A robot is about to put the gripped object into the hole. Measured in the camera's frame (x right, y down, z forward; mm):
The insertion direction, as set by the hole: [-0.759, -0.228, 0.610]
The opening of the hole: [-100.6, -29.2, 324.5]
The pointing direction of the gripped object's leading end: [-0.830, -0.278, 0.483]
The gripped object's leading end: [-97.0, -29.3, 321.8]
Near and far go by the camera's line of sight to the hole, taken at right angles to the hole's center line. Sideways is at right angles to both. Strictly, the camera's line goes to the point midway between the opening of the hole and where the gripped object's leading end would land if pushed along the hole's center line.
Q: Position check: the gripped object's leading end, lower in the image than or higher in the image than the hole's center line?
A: Higher
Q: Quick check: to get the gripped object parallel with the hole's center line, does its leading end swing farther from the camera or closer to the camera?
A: Farther
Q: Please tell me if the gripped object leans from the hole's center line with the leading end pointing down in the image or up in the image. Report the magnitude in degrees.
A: Up, 2°
